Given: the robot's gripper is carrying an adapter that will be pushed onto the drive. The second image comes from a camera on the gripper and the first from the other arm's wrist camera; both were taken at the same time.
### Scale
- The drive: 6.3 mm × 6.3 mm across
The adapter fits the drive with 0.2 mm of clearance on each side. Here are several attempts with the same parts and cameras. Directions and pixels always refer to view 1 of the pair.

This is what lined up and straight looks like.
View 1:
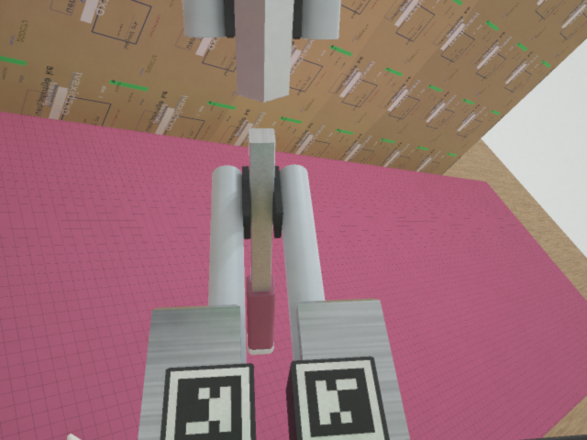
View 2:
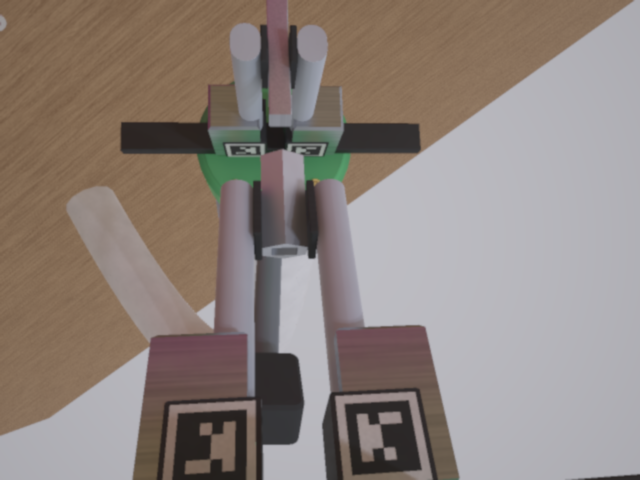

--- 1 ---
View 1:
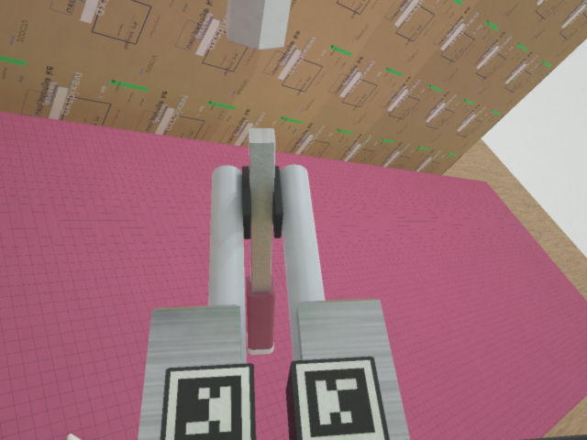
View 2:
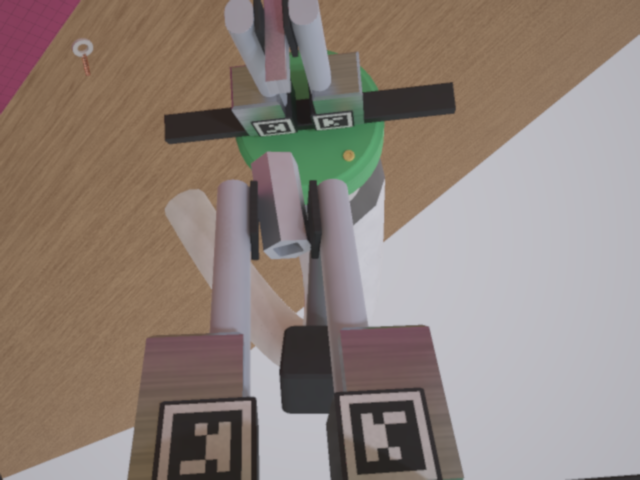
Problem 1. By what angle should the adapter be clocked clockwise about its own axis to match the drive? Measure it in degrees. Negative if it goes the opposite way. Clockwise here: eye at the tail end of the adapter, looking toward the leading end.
6

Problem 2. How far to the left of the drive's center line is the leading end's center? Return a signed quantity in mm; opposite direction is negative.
2

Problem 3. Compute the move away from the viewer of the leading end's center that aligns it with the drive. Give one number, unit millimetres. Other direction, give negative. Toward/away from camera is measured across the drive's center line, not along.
1

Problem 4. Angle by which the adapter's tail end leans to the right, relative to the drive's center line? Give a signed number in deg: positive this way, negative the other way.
7

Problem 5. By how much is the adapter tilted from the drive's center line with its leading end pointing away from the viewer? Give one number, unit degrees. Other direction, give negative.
-5

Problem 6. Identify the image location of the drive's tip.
(262, 135)

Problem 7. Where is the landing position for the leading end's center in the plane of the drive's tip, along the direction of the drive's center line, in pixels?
(254, 136)

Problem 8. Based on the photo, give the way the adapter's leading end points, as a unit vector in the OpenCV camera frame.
[-0.18, 0.77, 0.61]

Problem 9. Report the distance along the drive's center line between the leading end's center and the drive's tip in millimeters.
24 mm

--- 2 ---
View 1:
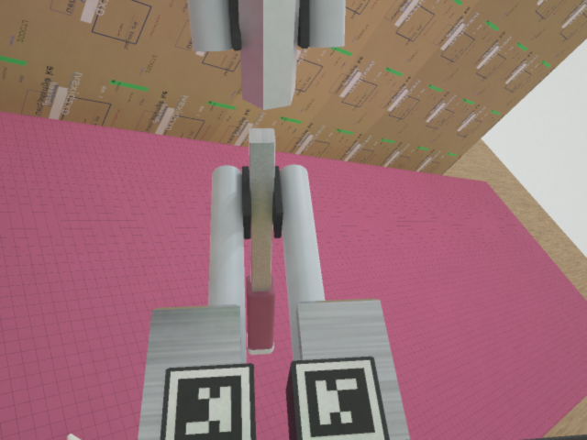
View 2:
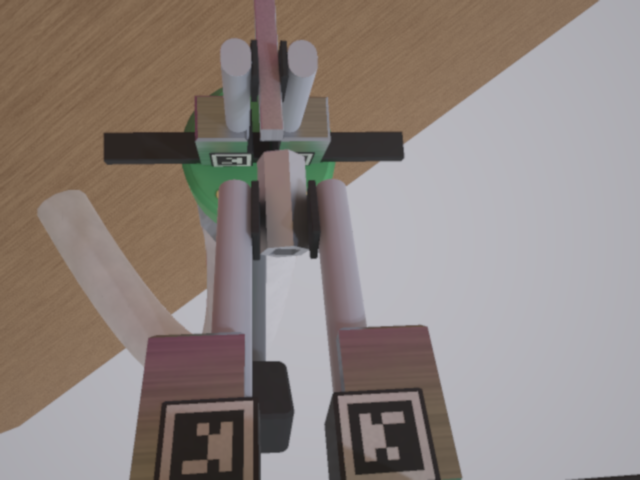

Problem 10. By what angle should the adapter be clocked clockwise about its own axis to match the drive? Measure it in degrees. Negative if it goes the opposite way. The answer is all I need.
-14

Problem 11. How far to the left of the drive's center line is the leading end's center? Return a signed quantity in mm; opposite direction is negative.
-2

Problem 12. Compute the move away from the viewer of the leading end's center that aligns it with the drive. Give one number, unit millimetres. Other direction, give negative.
-3

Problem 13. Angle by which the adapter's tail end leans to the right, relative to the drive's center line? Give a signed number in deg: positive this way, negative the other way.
-1

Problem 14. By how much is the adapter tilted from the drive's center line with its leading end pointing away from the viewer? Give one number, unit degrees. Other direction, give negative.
4

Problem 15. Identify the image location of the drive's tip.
(262, 135)

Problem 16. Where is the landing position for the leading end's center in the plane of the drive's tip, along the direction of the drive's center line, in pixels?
(268, 128)

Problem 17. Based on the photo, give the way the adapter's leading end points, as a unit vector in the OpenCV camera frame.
[-0.05, 0.68, 0.73]

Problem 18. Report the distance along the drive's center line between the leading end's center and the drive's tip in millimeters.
9 mm

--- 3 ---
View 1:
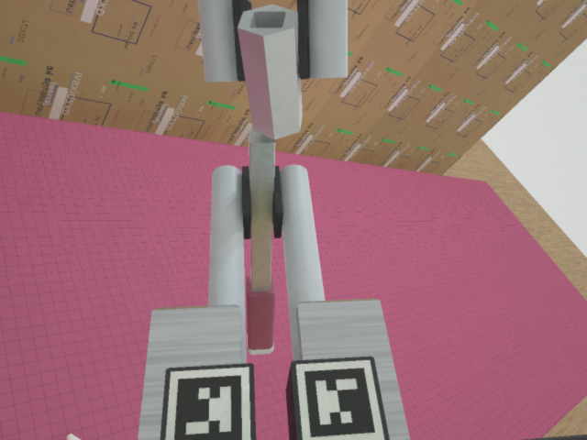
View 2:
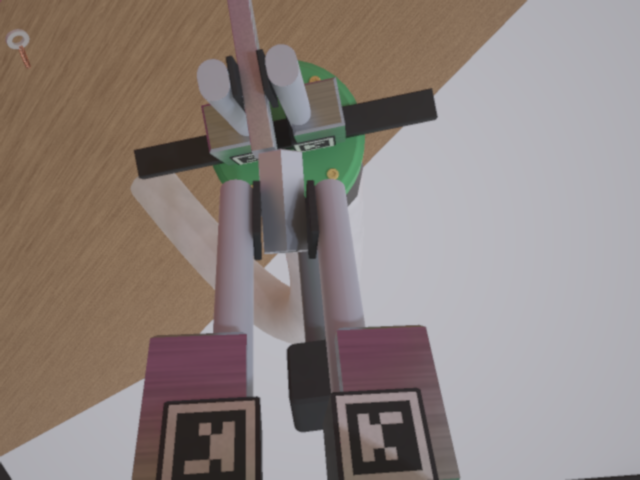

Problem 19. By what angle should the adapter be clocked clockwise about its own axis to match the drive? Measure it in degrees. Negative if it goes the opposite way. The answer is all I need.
-11

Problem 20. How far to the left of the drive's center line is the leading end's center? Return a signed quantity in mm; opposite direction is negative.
-4

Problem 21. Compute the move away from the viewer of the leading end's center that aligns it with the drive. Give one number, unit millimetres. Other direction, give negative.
-2

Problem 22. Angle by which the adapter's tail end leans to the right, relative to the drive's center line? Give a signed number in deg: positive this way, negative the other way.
-6

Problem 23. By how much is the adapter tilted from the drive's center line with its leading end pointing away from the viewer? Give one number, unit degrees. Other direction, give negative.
7

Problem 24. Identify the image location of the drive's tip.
(262, 135)

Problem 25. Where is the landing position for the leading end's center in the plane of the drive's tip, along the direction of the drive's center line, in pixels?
(277, 131)

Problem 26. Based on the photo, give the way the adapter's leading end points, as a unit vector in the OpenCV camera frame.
[0.05, 0.64, 0.77]

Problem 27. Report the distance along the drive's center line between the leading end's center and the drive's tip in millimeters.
2 mm

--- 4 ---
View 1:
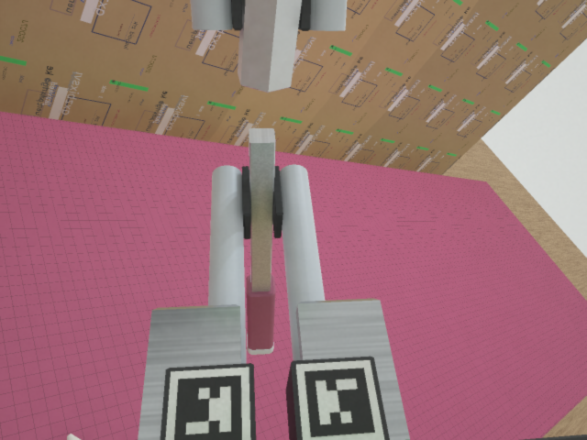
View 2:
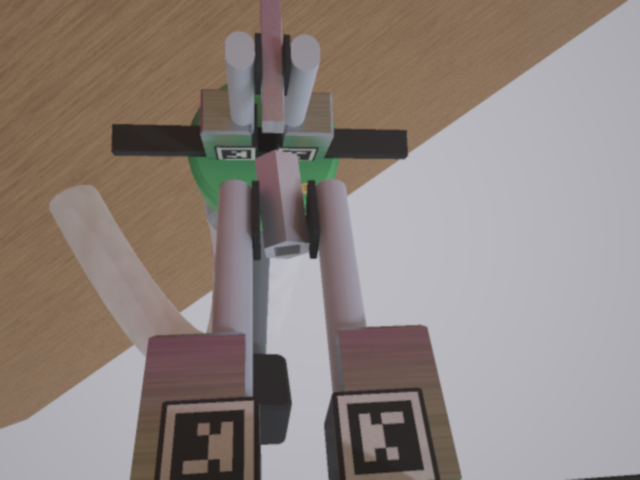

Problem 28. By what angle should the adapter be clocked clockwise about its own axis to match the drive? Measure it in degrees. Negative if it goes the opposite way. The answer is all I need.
6

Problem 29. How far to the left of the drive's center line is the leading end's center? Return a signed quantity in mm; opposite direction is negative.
0

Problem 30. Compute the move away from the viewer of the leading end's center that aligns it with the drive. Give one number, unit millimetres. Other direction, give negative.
-3

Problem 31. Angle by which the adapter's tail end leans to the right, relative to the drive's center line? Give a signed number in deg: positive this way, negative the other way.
4

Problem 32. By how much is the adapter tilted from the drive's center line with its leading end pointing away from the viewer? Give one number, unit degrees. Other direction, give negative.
-4

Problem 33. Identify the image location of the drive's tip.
(262, 135)

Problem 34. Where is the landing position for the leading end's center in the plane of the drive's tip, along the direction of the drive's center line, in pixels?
(263, 128)

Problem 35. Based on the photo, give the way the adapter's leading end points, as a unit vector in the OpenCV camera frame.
[-0.13, 0.77, 0.63]

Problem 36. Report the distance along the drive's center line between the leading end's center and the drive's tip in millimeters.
13 mm

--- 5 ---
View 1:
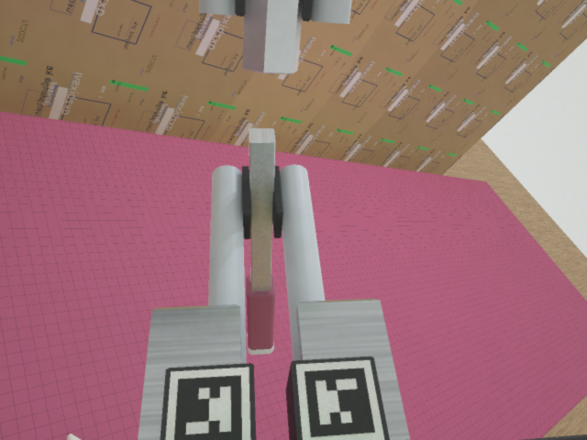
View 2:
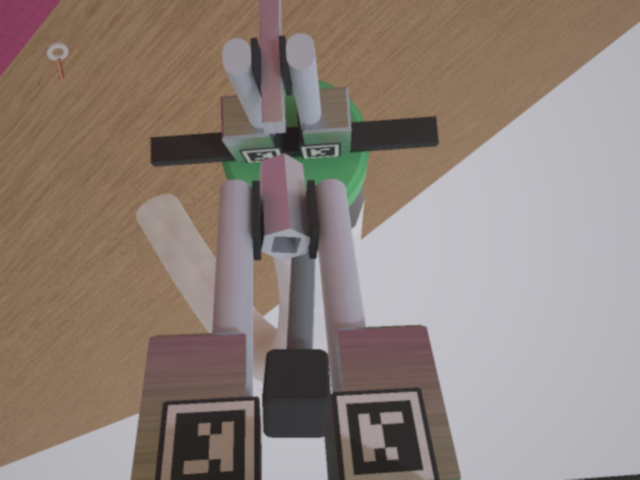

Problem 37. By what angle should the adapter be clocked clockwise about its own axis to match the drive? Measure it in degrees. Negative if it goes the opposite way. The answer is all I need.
-17

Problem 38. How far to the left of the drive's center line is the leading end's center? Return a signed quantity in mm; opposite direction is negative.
-2

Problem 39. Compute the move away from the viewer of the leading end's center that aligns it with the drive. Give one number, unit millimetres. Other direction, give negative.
-3

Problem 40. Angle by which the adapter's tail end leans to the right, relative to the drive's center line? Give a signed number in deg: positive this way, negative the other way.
3

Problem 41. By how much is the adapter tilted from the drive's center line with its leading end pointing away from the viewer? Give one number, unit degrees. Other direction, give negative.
-19

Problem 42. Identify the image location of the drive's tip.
(262, 135)

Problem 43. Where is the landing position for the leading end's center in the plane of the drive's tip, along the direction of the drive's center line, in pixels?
(269, 128)

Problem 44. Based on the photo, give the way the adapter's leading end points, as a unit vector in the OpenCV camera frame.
[-0.09, 0.91, 0.42]

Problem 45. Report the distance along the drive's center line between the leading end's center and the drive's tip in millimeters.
15 mm
